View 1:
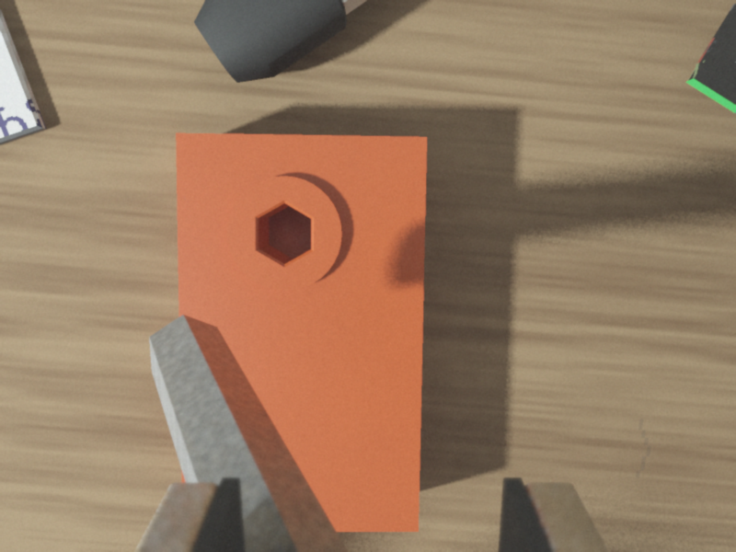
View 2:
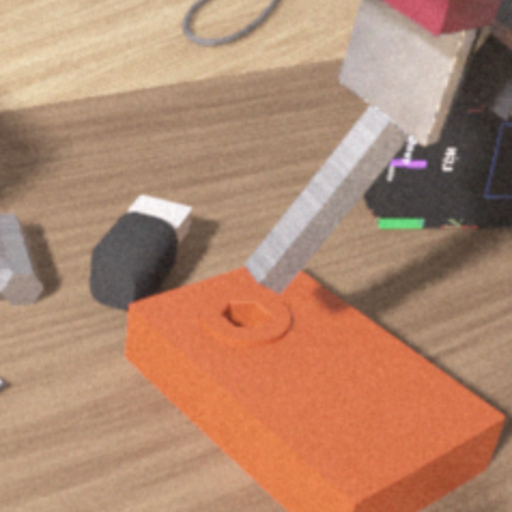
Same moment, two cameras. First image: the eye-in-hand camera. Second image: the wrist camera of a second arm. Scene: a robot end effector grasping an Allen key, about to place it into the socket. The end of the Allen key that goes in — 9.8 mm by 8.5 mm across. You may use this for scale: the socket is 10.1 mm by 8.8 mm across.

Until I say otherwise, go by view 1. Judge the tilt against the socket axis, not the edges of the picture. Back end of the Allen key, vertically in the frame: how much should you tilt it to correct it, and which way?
14°, up
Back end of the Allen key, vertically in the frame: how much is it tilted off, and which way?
14°, down
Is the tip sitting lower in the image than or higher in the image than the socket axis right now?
Lower
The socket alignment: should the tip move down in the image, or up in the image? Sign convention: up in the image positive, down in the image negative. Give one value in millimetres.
14
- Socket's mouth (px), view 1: (284,233)
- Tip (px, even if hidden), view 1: (184,346)
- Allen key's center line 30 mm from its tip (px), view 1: (248,493)
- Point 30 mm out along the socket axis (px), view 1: (249,243)
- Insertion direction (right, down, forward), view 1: [-0.02, -0.09, 1.00]
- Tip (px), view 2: (263,278)
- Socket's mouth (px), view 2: (245,313)
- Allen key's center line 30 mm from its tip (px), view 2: (366,151)
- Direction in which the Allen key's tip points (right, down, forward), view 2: [-0.56, 0.77, 0.31]
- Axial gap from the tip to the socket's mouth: 20 mm
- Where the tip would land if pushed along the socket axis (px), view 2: (249,366)
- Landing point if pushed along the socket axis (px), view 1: (221,318)
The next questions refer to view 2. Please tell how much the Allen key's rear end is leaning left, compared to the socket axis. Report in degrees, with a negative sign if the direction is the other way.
-29
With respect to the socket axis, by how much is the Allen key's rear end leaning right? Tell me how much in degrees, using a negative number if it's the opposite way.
29
